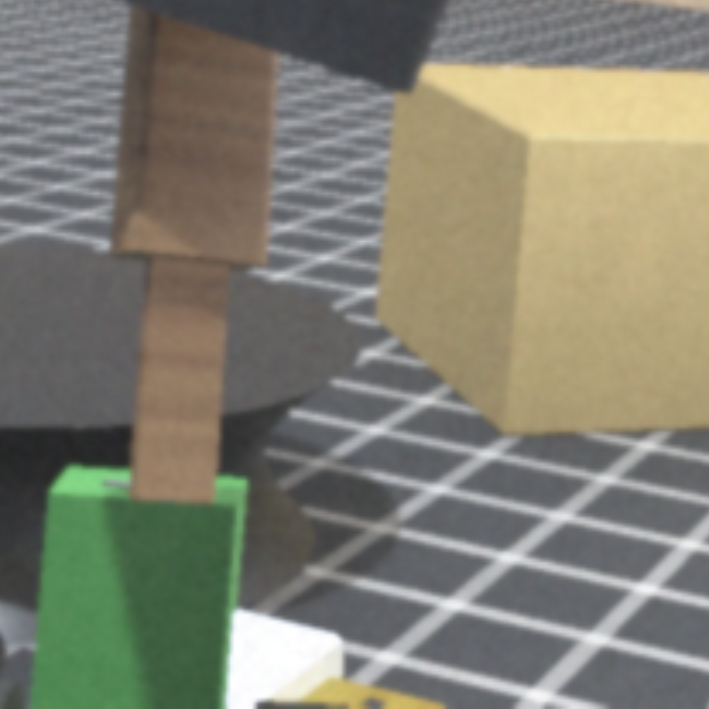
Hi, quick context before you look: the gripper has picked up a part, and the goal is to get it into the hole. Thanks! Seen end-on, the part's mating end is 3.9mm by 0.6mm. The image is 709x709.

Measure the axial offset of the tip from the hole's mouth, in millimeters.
3 mm

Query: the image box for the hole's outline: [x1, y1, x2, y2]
[105, 480, 195, 491]

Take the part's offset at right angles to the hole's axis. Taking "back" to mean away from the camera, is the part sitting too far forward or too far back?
too far forward

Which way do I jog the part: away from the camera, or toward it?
away

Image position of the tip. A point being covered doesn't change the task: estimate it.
(171,501)

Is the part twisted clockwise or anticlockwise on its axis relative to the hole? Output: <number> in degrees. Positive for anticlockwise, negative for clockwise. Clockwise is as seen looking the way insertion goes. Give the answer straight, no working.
31

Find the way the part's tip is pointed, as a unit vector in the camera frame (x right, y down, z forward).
[-0.02, 0.95, -0.31]

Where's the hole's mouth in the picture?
(150,485)

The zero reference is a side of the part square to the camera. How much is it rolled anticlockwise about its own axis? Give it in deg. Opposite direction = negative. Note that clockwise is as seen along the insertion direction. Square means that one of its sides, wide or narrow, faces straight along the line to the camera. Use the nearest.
25

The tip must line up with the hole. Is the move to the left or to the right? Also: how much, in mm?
Left, 1 mm

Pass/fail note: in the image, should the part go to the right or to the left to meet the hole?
To the left

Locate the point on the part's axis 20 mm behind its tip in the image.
(202,67)

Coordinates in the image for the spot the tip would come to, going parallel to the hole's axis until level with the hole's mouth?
(166,559)

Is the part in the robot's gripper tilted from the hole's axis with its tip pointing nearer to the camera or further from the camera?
Nearer
